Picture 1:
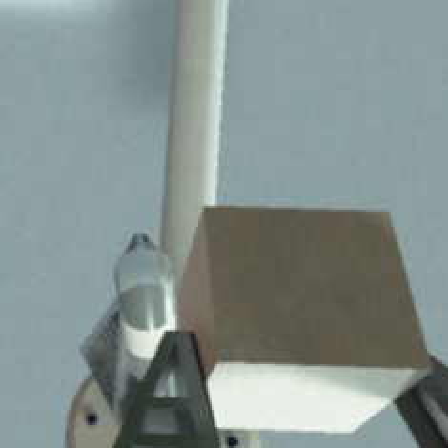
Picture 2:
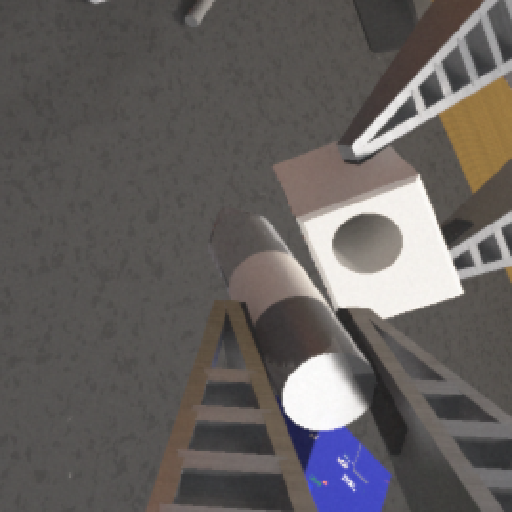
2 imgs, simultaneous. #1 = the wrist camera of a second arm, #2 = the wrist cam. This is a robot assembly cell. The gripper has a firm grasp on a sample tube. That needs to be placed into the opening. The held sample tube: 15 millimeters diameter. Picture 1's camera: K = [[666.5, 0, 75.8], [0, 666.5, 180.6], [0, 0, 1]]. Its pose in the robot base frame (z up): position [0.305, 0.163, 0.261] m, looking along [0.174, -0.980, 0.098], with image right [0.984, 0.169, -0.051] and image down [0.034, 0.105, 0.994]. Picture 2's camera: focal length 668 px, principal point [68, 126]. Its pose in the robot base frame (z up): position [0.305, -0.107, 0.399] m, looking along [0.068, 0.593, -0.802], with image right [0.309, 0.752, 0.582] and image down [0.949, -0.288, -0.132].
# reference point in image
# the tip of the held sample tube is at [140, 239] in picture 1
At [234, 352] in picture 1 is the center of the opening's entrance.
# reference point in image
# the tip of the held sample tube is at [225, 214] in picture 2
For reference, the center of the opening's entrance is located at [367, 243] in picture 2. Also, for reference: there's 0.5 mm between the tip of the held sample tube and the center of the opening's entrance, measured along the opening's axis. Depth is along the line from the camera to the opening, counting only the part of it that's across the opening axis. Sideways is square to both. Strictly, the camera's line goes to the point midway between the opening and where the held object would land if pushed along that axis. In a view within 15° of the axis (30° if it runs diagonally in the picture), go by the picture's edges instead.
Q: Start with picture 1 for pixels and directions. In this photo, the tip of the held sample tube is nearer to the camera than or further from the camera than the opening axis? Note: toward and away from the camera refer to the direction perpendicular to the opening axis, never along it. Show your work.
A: Picture 1: tip at [140, 239], opening at [234, 352]
Picture 2: tip at [225, 214], opening at [367, 243]
Let g be the gap along the axis, d the offset away from picture 1's camera, and s the offset to the right in picture 1
s ≈ -27.8 mm
In picture 1 it looks -11.5 mm out along the axis: 0.41 g - 0.89 d - 0.2 s = -11.5
In picture 2 it looks -20.6 mm out along the axis: 0.5 g + 0.15 d + 0.85 s = -20.6
Solving: g = 0.3 mm, d = 19.3 mm
Answer: further

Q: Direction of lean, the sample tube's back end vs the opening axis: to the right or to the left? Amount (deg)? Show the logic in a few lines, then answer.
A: Tip at [140, 239]
50 mm back along its center line: [150, 343]
If it were straight, that would be at [126, 321]
The difference has a component of 29.9 px to the right
At about 3.4 px/mm, that's 29.9 / 3.4 = 8.8 mm
Its back end leans asin(8.8 / 50) = 10° that way, so its tip points to the left
Answer: right, 10°

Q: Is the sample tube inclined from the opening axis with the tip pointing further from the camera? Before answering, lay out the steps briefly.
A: Tip at [140, 239]
50 mm back along its center line: [150, 343]
If it were straight, that would be at [126, 321]
The difference has a component of 14.0 px nearer to the camera
At about 3.15 px/mm, that's 14.0 / 3.15 = 4.4 mm
Its back end leans asin(4.4 / 50) = 5° that way, so its tip points further from the camera
Answer: yes

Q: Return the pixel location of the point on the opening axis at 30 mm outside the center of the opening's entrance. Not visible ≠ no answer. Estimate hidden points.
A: [211, 394]

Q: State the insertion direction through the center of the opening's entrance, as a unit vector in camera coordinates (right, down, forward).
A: [0.00, -0.57, -0.82]

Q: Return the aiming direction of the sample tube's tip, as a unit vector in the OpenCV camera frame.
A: [-0.13, -0.68, -0.72]

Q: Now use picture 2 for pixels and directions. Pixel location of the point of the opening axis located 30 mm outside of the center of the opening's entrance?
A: [412, 312]

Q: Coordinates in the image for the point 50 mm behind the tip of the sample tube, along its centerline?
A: [305, 350]

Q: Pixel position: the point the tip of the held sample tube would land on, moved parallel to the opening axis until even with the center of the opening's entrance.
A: [225, 213]

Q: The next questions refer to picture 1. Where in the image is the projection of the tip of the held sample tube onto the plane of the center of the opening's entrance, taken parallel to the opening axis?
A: [140, 238]
